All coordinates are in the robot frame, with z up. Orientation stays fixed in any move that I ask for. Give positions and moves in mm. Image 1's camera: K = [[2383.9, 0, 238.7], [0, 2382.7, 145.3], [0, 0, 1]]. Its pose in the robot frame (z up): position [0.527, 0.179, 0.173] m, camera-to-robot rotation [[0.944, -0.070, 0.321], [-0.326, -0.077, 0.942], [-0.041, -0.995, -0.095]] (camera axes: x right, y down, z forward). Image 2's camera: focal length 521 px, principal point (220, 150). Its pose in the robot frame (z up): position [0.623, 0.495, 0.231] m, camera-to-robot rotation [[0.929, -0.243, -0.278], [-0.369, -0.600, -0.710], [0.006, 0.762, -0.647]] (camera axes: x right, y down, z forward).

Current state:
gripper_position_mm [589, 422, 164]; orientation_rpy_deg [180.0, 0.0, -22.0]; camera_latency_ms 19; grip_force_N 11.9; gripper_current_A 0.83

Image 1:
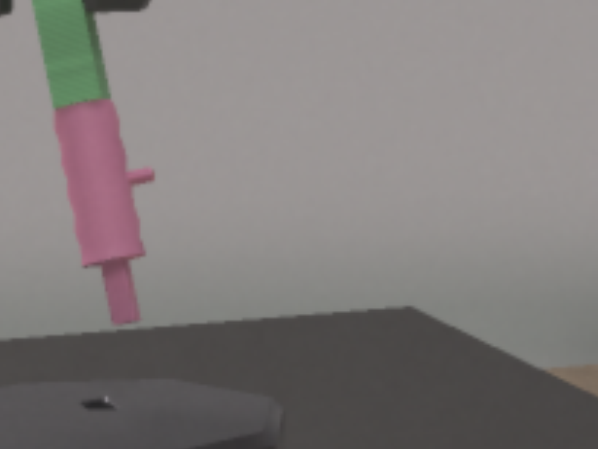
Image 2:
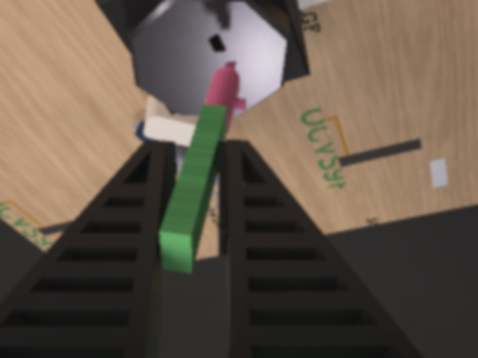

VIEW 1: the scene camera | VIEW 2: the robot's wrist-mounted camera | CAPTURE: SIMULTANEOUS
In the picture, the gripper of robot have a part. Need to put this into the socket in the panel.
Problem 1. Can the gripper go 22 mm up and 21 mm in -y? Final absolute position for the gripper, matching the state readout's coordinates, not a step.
[589, 401, 186]
